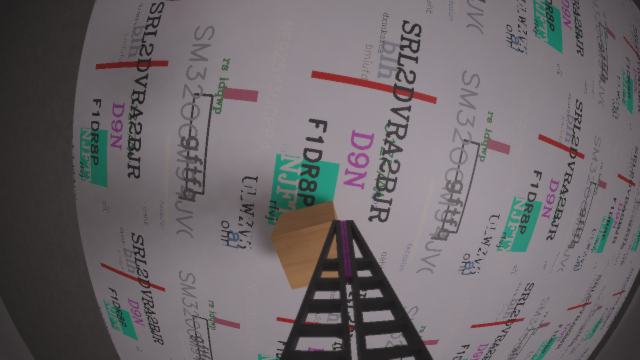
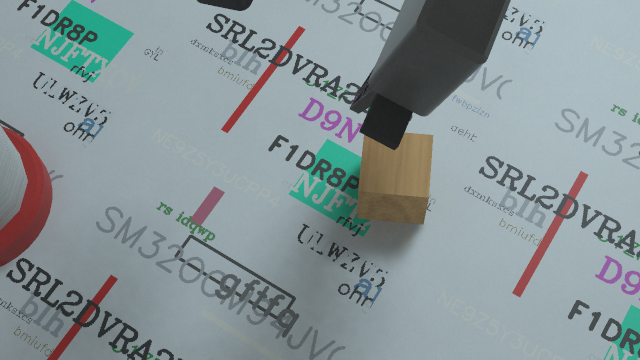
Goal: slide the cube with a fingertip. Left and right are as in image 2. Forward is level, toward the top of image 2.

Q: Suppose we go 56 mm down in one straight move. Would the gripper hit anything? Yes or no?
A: Yes
